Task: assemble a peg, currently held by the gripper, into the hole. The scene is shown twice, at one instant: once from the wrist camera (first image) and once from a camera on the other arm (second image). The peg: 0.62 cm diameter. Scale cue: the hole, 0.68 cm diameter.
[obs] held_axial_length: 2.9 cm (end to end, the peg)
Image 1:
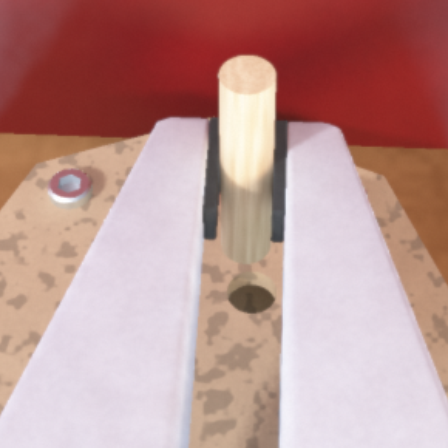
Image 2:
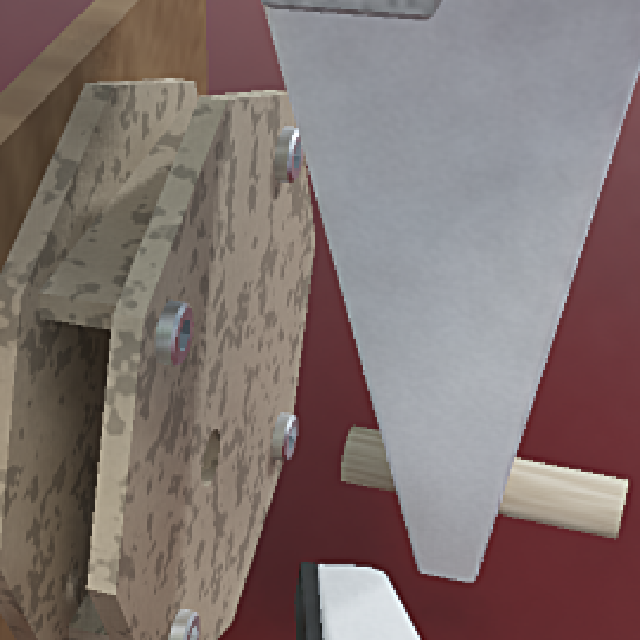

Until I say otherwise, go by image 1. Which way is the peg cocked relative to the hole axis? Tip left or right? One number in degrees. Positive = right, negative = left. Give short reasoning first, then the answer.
Tip at (246, 243)
20 mm back along its center line: (246, 133)
If it were straight, that would be at (247, 136)
The difference has a component of 0.5 px left
At about 8.75 px/mm, that's 0.5 / 8.75 = 0.1 mm
Its tail end leans asin(0.1 / 20) = 0° that way
Answer: 0
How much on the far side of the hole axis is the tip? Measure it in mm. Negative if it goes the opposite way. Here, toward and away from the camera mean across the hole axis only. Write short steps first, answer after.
Image 1: tip at (246, 243), hole at (251, 292)
Image 2: tip at (348, 453), hole at (211, 457)
Let g be the gap along the axis, d the offset away from image 1's camera, and s the offset to the right in image 1
s ≈ -0.8 mm
In image 1 it looks 5.9 mm out along the axis: 0.57 g + 0.82 d = 5.9
In image 2 it looks 14.7 mm out along the axis: 0.97 g + 0.17 d - 0.2 s = 14.7
Solving: g = 15.6 mm, d = -3.7 mm
Answer: -3.7
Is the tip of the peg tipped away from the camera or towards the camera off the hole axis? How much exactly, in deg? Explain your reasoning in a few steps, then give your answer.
Tip at (246, 243)
20 mm back along its center line: (246, 133)
If it were straight, that would be at (247, 136)
The difference has a component of 3.1 px away from the camera
At about 6.53 px/mm, that's 3.1 / 6.53 = 0.5 mm
Its tail end leans asin(0.5 / 20) = 1° that way, so its tip points towards the camera
Answer: towards, 1°
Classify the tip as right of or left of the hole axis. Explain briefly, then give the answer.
Tip at (246, 243), hole at (251, 292)
Gap along the axis ≈ 15.7 mm
Pushed straight in, it lands at (245, 315)
Its miss has a component of 6.2 px left
Scale that way ≈ 7.42 px/mm
Offset = 6.2 / 7.42 = 0.8 mm
Answer: left
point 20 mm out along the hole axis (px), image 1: (253, 198)
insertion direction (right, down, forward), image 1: [-0.02, 0.74, 0.68]
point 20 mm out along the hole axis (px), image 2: (383, 491)
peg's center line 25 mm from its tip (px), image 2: (580, 501)
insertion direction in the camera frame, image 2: [-0.93, -0.18, 0.33]
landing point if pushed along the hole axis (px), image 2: (212, 427)
